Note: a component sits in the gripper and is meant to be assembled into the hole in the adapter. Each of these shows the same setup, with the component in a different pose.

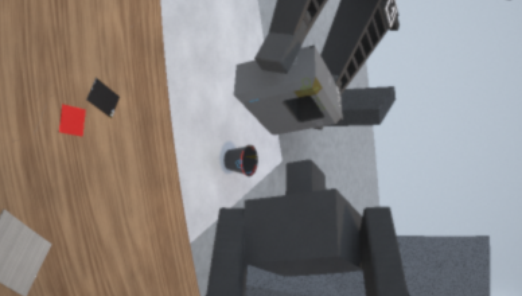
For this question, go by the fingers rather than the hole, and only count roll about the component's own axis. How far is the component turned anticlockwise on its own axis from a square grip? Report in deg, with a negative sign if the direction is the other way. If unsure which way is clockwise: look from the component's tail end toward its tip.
22
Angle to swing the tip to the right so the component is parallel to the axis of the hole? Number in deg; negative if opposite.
0
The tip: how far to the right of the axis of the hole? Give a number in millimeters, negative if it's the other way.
0.4
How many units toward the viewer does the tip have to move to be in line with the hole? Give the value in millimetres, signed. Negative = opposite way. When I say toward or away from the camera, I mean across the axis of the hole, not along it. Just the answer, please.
-0.3
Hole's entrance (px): [304, 109]
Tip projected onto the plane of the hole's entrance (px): [305, 109]
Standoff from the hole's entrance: 25.2 mm

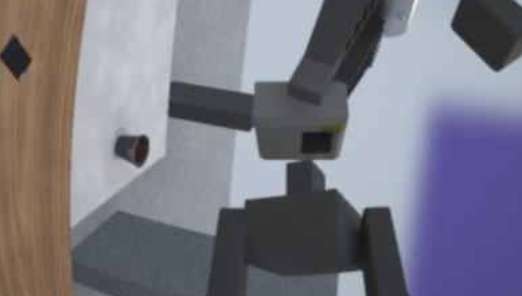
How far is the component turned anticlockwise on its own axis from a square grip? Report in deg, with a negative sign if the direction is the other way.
22
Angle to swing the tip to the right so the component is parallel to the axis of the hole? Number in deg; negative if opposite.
0
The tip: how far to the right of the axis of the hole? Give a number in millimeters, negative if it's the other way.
-4.0
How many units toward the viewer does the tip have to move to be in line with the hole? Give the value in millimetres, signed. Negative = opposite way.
-1.1
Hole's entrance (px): [316, 143]
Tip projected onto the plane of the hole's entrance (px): [305, 142]
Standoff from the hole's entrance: 10.7 mm

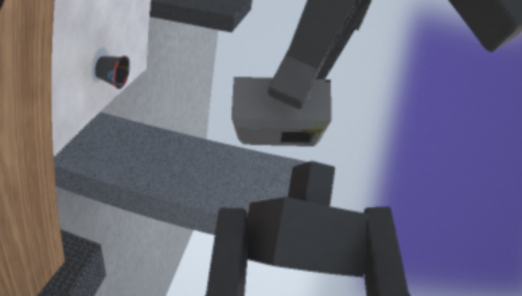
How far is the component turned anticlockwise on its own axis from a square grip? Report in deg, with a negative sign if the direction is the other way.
-24
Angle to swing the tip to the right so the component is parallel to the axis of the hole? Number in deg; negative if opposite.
-8
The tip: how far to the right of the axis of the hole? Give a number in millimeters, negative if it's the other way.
6.1
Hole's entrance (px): [296, 137]
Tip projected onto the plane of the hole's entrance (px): [313, 136]
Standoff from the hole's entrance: 11.1 mm

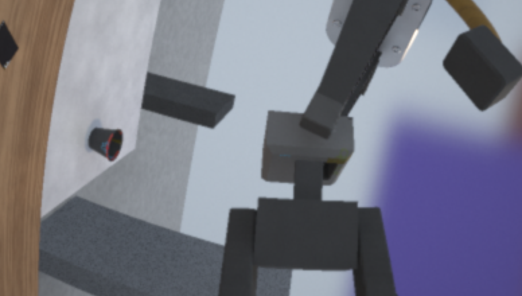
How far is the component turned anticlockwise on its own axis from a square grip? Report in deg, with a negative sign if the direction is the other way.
0
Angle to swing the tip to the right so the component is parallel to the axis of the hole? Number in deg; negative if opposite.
-2
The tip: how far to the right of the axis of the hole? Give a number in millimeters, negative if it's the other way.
-4.2
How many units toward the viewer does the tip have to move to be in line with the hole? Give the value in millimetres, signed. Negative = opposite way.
-19.4
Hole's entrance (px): [319, 171]
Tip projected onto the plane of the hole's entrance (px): [308, 151]
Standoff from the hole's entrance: 6.1 mm

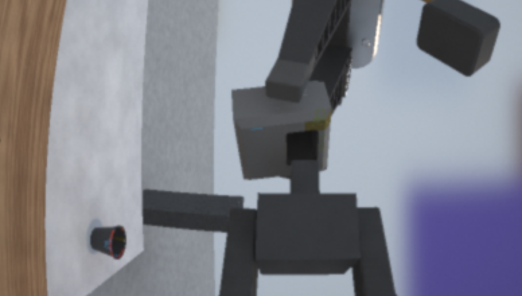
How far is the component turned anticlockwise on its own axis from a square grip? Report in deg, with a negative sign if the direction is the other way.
-1
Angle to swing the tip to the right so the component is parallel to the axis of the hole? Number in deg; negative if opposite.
-10
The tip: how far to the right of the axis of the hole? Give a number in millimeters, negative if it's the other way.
-0.8
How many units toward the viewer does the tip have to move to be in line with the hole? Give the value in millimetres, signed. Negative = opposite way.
5.9
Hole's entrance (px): [301, 148]
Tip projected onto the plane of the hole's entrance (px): [301, 158]
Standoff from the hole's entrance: 4.9 mm

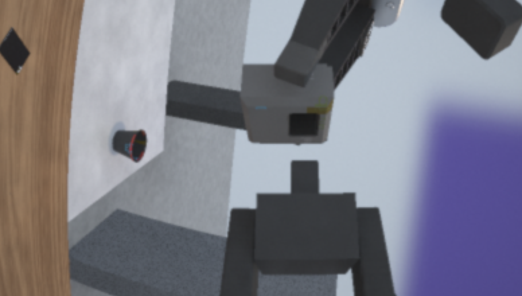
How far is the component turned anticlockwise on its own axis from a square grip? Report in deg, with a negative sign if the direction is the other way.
0
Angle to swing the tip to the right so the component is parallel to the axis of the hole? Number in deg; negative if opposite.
0
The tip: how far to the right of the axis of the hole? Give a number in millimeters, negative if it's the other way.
0.0
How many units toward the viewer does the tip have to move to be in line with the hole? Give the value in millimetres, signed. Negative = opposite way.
0.0
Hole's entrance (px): [303, 125]
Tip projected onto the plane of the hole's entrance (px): [303, 125]
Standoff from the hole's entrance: 17.9 mm

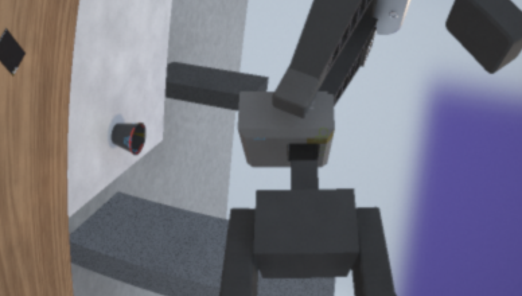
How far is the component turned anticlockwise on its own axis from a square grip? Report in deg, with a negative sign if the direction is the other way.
1
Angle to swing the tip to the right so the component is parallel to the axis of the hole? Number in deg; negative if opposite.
0
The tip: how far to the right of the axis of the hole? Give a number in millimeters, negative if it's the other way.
0.2
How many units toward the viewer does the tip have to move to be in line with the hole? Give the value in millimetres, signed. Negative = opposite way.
0.0
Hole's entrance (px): [303, 153]
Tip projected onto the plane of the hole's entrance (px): [303, 153]
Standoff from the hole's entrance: 7.0 mm

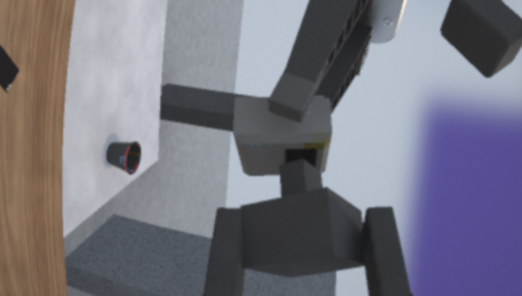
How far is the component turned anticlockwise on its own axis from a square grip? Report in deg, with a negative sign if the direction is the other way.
27
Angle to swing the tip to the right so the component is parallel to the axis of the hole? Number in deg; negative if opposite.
3
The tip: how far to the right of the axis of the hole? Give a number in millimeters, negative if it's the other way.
0.0
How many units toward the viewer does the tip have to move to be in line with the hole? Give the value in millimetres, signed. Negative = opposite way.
0.1
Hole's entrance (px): [300, 159]
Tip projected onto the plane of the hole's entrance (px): [300, 159]
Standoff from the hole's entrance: 3.7 mm
